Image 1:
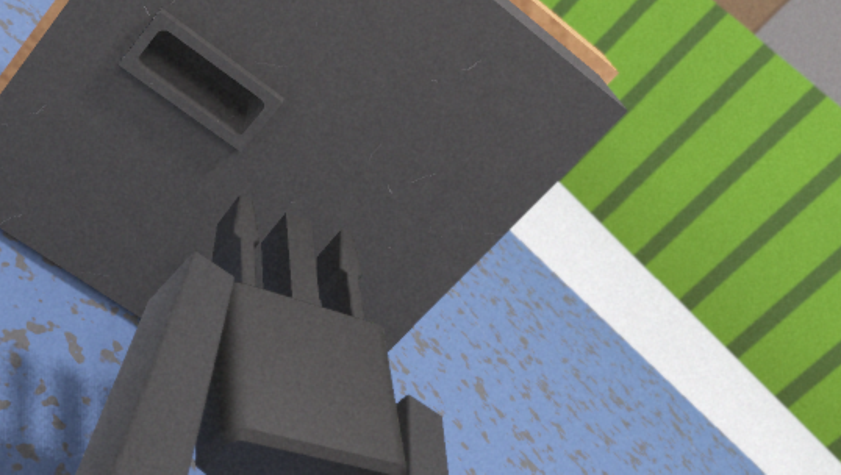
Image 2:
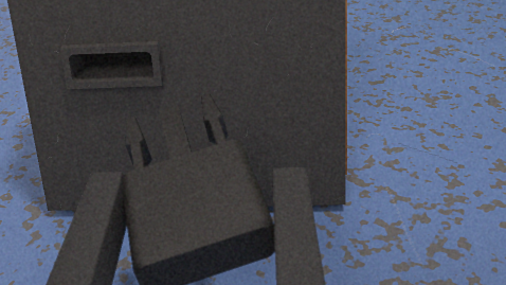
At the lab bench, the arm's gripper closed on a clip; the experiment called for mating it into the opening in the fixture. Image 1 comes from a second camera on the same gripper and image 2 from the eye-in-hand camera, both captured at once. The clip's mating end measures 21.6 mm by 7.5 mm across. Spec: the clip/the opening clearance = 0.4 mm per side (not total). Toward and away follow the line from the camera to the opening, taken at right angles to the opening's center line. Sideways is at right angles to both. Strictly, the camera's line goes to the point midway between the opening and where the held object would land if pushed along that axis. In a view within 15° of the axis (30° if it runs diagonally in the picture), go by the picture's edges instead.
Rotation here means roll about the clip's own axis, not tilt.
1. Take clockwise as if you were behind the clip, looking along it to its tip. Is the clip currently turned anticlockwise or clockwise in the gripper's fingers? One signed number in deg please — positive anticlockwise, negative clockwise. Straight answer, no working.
7
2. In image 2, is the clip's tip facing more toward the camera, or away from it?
Away
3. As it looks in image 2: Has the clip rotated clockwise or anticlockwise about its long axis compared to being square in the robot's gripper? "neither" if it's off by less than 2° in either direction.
Anticlockwise
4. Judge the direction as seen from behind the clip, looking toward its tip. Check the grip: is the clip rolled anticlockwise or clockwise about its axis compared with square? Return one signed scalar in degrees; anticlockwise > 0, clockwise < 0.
7
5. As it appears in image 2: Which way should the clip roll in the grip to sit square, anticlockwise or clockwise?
Clockwise
